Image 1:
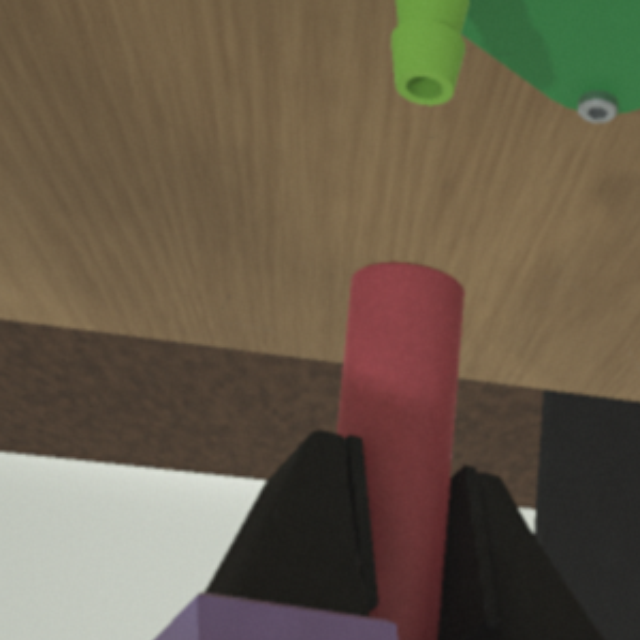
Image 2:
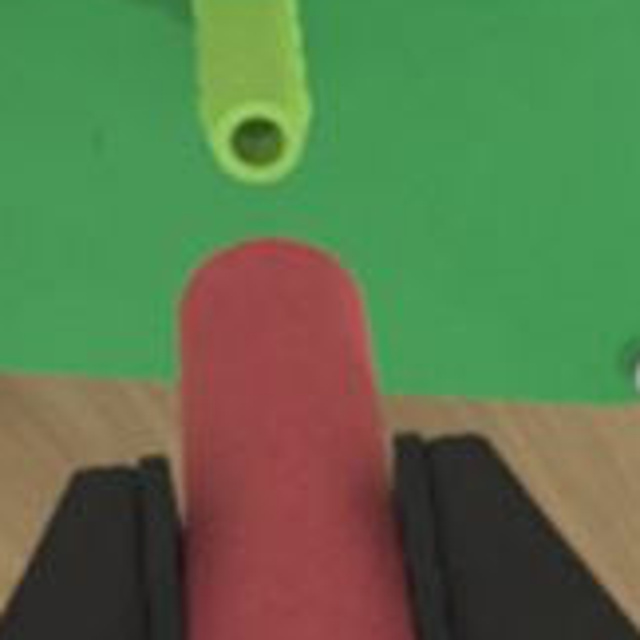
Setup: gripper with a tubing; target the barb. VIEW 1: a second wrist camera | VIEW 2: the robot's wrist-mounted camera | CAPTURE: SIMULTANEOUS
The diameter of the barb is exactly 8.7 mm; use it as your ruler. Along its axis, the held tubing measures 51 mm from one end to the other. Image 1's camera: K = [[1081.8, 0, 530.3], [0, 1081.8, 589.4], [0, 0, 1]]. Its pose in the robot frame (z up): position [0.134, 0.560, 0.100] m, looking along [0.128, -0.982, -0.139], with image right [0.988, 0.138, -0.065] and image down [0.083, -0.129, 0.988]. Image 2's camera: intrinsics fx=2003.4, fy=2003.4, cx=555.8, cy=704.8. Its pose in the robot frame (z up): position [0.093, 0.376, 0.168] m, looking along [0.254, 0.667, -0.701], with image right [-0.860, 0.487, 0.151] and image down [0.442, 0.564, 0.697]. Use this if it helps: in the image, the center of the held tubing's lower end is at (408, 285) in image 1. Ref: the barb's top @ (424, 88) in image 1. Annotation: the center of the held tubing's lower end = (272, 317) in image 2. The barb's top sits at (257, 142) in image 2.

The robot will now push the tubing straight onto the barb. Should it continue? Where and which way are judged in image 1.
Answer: Yes. It's lined up and straight, so push it straight on.
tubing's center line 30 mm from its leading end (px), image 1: (385, 547)
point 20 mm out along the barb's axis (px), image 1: (410, 251)
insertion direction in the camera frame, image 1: [0.07, -0.99, 0.14]
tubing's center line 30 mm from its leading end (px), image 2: (298, 606)
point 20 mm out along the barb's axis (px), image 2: (271, 286)
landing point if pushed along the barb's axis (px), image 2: (255, 141)
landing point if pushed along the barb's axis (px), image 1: (425, 88)
